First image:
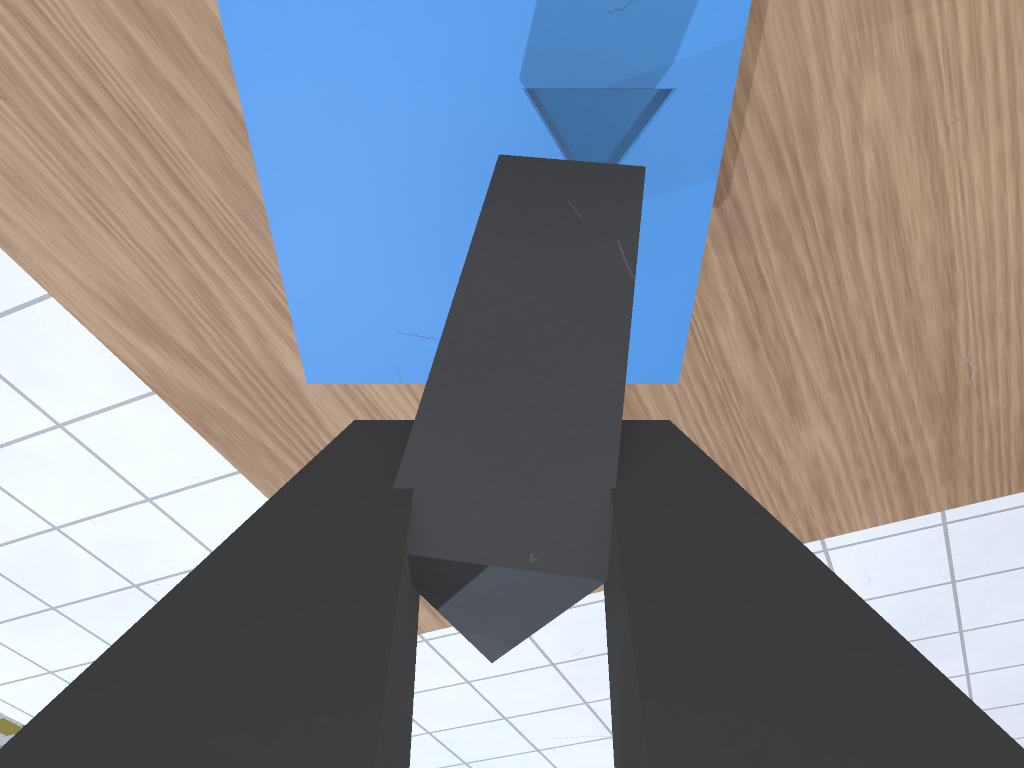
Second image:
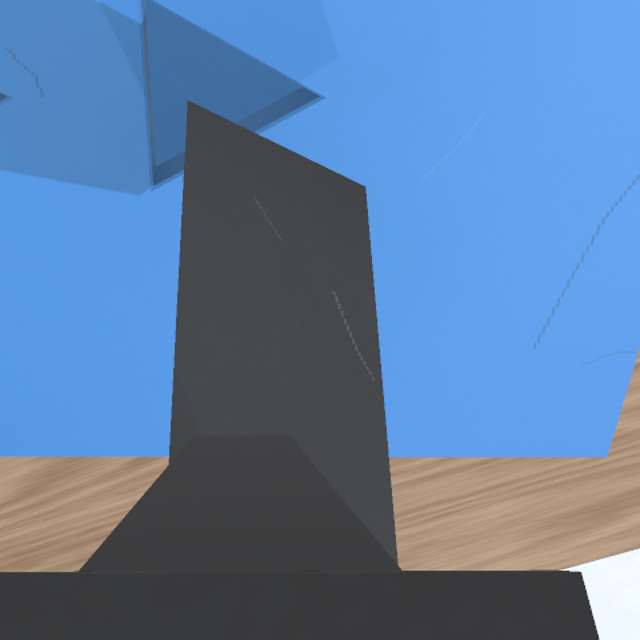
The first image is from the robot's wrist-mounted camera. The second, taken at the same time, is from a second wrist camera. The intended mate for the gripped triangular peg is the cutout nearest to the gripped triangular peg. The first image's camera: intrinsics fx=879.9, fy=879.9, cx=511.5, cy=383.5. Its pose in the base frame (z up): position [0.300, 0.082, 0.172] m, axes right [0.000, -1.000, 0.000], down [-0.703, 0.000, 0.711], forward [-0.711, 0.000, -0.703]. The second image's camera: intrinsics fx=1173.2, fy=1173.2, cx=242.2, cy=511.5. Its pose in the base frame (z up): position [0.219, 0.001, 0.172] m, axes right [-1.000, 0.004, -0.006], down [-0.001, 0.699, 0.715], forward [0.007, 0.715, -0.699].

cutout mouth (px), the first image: (596, 128)
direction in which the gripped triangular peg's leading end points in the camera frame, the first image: [0.16, -0.70, 0.69]
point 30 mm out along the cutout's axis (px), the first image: (610, 234)
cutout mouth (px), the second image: (204, 97)
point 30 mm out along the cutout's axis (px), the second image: (196, 234)
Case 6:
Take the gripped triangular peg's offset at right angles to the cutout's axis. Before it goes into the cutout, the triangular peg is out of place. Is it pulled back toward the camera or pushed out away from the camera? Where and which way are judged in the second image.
Pushed out
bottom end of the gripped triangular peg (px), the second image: (249, 186)
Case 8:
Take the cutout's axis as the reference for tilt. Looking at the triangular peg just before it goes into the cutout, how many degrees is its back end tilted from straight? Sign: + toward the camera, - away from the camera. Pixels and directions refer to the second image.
-8.9°
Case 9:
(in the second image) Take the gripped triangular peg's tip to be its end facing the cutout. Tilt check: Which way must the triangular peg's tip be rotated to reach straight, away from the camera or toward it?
The tip must be rotated 8.9° away from the camera.
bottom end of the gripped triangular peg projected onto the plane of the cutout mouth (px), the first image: (566, 157)
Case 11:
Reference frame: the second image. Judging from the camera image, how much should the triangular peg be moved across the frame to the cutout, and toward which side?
6 mm toward the left
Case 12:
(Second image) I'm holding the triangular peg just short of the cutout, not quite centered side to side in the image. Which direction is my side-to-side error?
Rightward.
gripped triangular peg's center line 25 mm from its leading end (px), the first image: (550, 293)
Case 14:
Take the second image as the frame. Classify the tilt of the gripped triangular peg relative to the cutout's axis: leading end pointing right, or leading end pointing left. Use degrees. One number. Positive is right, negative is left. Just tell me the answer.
-0.4
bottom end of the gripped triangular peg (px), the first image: (569, 196)
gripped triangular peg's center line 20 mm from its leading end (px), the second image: (249, 309)
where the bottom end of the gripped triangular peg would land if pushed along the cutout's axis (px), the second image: (250, 135)
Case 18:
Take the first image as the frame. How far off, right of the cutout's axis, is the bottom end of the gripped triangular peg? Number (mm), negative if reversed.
-6
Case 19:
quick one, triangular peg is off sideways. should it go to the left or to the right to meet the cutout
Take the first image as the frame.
to the right
